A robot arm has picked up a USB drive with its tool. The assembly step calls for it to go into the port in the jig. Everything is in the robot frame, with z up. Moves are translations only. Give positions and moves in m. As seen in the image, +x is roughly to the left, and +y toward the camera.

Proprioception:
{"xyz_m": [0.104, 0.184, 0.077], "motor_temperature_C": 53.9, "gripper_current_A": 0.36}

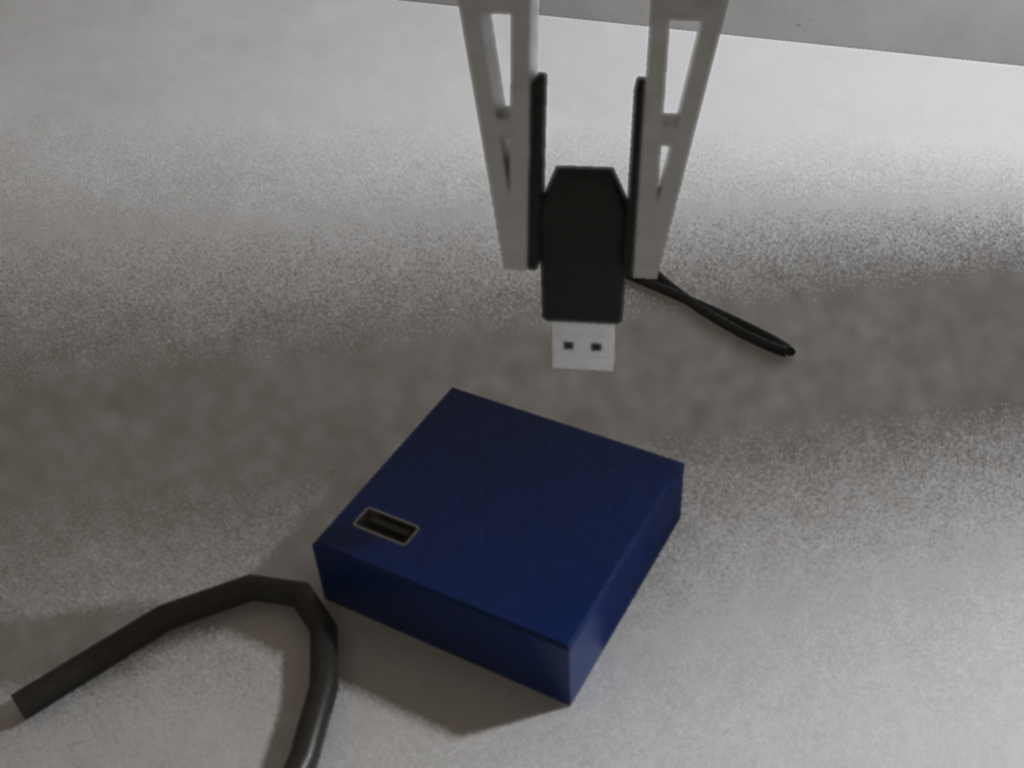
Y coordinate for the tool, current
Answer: 0.184 m
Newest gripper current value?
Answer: 0.36 A
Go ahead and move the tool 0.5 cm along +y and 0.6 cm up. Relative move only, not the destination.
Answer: [0.000, 0.005, 0.006]
